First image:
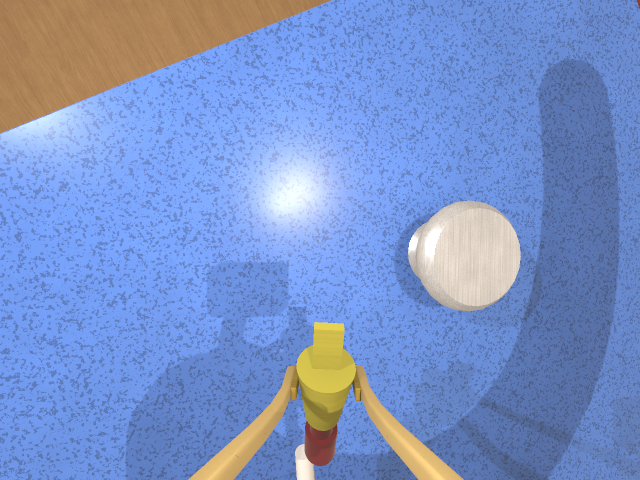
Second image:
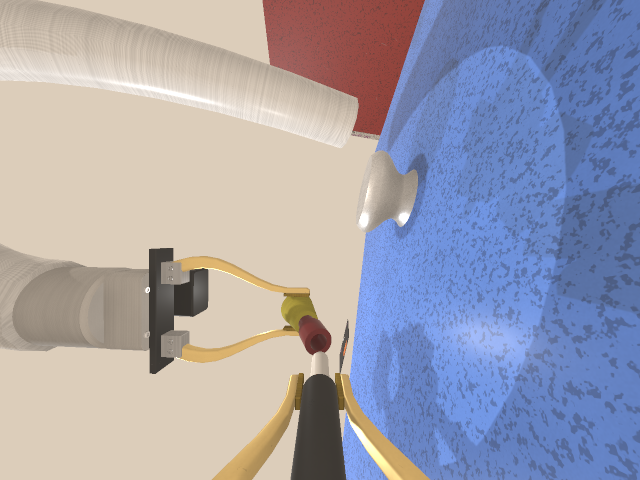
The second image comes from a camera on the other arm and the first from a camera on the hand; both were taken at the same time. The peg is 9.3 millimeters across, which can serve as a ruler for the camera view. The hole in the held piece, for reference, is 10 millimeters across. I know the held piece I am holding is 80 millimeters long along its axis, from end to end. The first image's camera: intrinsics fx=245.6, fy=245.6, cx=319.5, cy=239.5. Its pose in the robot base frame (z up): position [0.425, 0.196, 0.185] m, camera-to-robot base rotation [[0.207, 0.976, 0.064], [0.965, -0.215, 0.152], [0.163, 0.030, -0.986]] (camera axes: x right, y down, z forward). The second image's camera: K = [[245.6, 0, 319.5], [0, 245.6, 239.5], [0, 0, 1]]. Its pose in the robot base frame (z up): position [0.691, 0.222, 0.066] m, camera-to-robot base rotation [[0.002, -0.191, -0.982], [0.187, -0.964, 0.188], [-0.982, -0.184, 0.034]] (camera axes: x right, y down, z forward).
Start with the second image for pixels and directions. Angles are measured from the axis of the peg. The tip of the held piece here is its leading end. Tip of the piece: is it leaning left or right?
Right.
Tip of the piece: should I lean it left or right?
Left.
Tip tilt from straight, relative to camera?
6° away from the camera.
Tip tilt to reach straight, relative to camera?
6° toward the camera.
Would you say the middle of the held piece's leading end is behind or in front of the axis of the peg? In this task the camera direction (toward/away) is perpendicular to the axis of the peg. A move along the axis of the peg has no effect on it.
In front
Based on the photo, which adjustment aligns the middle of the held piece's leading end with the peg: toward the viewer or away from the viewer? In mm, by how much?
Away, 9 mm
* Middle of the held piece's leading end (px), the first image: (319, 447)
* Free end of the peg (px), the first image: (303, 451)
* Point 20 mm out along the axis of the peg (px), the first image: (301, 415)
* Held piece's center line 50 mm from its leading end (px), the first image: (325, 378)
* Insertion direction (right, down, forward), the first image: [0.06, 1.00, 0.06]
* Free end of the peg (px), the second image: (320, 359)
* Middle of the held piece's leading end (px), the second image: (318, 342)
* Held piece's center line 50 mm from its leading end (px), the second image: (299, 312)
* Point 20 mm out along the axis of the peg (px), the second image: (320, 346)
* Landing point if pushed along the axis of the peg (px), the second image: (318, 344)
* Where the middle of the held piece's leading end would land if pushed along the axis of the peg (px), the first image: (320, 452)
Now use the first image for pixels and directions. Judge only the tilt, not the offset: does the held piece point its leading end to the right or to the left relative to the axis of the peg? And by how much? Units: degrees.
Left, 4°
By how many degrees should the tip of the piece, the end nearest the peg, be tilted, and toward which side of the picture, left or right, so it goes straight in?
4° to the right
